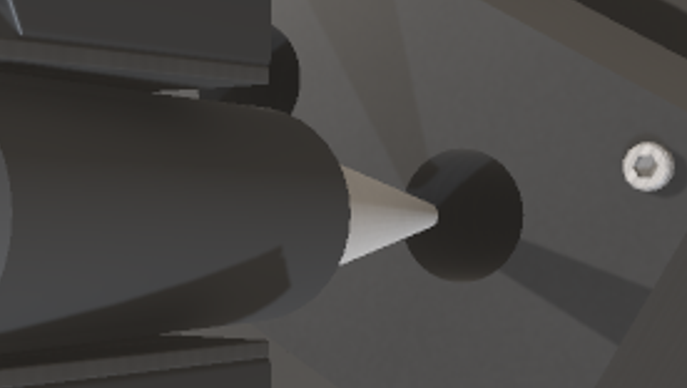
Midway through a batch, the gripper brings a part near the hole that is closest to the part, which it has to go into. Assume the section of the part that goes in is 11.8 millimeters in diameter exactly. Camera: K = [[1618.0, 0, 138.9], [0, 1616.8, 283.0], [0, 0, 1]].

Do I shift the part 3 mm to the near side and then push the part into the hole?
No. Tilt the part's back end 7 deg to the far side, pivoting on its tip. Then make that move, and guide it straight in.
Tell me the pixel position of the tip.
x=425, y=215
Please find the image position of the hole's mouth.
x=460, y=215
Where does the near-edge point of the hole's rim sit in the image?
x=523, y=215
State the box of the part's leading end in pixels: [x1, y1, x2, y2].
[414, 202, 437, 227]
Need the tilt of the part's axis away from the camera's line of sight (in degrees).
20 deg
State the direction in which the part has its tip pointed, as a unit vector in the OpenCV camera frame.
[0.51, -0.03, 0.86]
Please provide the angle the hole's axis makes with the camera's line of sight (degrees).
26 deg
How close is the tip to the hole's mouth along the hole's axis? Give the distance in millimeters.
1 mm
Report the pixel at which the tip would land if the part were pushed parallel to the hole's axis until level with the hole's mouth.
x=431, y=215
